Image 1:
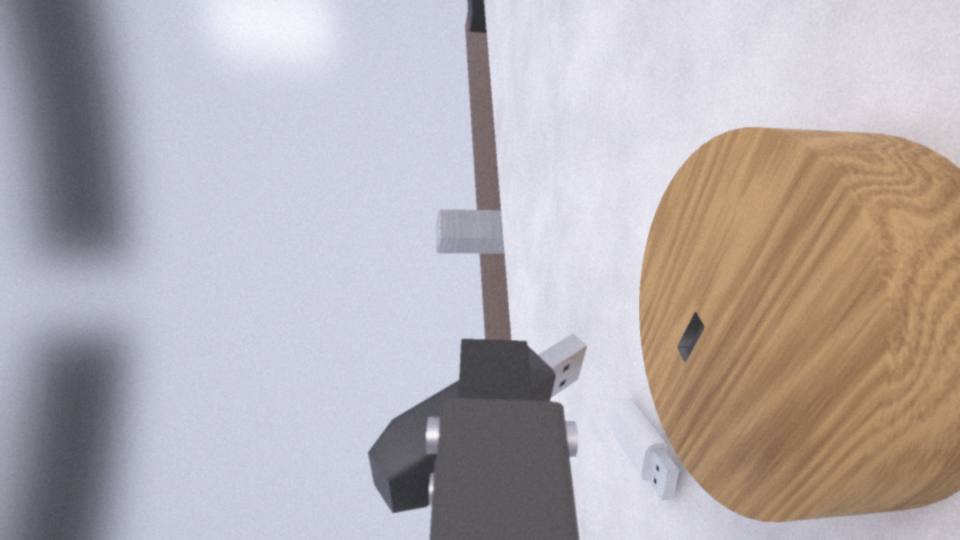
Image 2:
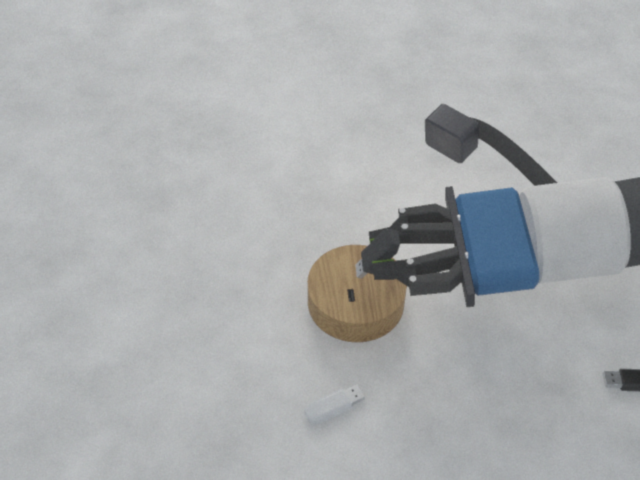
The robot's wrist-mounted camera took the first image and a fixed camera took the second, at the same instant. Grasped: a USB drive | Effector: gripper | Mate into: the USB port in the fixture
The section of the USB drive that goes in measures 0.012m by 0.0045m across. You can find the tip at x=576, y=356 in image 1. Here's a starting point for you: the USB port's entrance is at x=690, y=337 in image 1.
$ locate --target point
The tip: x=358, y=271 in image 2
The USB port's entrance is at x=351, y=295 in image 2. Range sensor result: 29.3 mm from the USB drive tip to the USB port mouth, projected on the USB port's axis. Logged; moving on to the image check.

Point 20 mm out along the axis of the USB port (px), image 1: x=609, y=339
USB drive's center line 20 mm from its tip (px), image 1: x=505, y=402
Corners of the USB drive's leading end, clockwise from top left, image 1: x=573, y=332, x=588, y=345, x=578, y=379, x=565, y=366
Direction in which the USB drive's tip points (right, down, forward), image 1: [0.79, -0.39, 0.48]
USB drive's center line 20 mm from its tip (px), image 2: x=373, y=257
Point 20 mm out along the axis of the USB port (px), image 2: x=351, y=279
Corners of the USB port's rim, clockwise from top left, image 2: x=346, y=289, x=353, y=288, x=355, y=301, x=348, y=302
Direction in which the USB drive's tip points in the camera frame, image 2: [-0.51, 0.54, 0.67]
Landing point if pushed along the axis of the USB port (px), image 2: x=357, y=294
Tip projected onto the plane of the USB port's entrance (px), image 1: x=698, y=352
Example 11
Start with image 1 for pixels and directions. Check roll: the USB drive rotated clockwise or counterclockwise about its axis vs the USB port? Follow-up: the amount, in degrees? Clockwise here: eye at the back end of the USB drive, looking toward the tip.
Clockwise, 1 degree
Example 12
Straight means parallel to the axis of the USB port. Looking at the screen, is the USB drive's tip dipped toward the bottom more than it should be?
No
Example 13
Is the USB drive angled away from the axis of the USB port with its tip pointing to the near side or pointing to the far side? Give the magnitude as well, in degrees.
Far side, 17 degrees
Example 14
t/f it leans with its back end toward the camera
true
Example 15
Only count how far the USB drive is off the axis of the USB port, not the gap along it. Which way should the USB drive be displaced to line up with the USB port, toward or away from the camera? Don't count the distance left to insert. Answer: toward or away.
away
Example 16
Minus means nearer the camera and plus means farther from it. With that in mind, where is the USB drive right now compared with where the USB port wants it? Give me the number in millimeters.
-3.0 mm
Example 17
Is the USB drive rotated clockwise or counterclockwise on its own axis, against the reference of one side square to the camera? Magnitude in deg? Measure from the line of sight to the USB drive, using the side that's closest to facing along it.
Counterclockwise, 25 degrees
